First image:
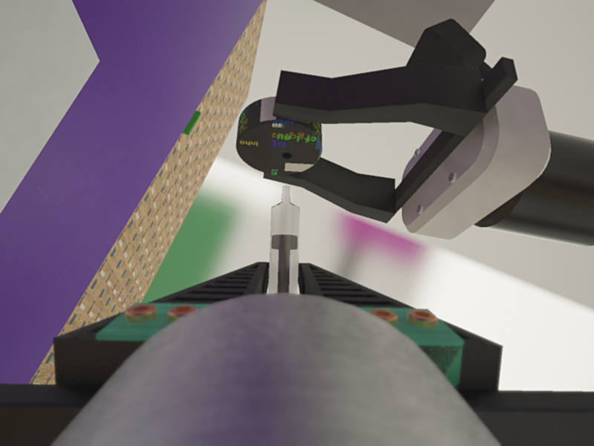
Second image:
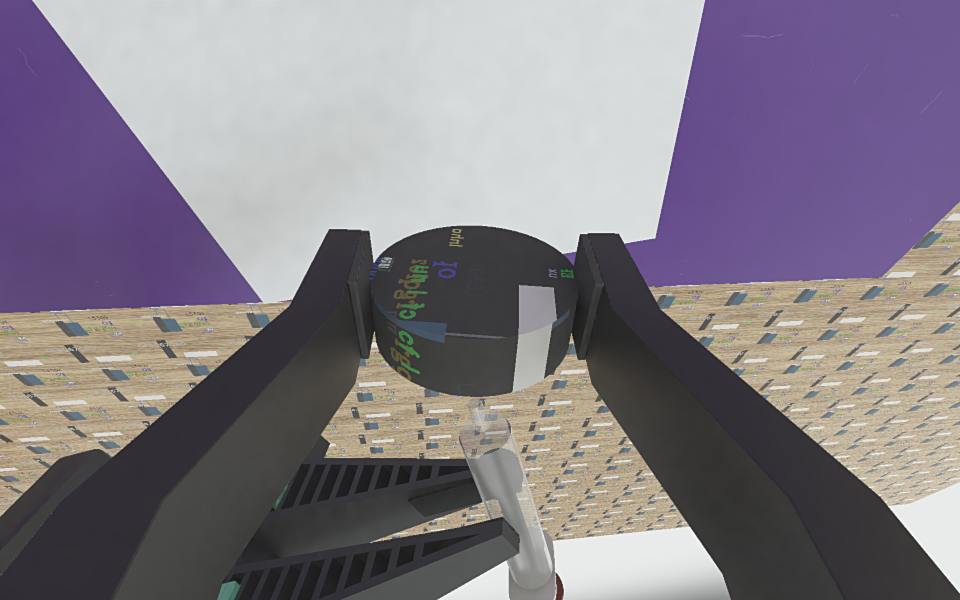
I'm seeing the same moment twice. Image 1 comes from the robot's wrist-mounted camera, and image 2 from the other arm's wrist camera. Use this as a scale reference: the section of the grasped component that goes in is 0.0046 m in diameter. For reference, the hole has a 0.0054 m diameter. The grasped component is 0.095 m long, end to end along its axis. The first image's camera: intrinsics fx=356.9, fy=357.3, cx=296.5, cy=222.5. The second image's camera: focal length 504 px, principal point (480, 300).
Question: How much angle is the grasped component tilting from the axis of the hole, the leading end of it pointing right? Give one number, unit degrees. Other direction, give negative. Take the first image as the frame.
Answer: 0
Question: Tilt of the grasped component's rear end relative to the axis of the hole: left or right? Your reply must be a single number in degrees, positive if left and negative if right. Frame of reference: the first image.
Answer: 0
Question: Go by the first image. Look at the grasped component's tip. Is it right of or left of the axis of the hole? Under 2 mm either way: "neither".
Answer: neither
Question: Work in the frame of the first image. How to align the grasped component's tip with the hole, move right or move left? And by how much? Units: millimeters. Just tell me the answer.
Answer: 0 mm
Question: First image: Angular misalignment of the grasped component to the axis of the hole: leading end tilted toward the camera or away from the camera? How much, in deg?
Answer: toward, 16 degrees
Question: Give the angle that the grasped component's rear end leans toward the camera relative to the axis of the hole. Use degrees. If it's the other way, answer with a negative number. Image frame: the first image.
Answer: -16
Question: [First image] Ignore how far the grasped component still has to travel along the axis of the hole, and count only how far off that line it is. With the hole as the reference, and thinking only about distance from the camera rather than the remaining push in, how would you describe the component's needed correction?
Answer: Further from the camera
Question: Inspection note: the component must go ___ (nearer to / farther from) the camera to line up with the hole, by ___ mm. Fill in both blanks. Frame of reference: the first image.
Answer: Farther from, 2 mm
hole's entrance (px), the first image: (286, 155)
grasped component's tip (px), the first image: (286, 186)
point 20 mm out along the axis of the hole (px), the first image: (286, 187)
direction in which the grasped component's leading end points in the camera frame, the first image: [0.02, -0.98, 0.18]
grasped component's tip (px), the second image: (474, 403)
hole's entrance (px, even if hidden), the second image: (484, 342)
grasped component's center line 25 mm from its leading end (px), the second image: (496, 466)
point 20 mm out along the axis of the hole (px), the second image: (480, 403)
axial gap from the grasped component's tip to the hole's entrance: 20 mm
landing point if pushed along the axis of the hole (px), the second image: (477, 341)
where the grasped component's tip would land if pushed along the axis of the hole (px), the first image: (287, 153)
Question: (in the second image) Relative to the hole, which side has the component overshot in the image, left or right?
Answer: Left
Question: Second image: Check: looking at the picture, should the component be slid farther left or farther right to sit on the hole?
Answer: Farther right
